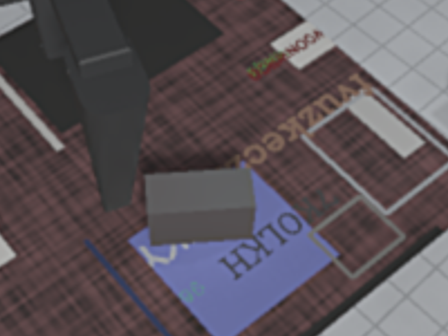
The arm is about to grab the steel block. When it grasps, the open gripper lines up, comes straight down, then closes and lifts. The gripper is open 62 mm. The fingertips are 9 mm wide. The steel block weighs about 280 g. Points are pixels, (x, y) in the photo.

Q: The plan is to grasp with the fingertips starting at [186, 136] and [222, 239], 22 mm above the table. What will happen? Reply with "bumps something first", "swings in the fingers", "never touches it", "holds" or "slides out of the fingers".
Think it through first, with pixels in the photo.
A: Way in: clear.
The fingers overlap it by 10 mm from their tips.
Width at the pads: 22 mm
Once gripped, the pads press on it about 5° from head-on.
Weight: about 280 g
Center of mass: [199, 207], 4 mm horizontally from the middle of where it's gripped
The pads can hold that.
Answer: holds
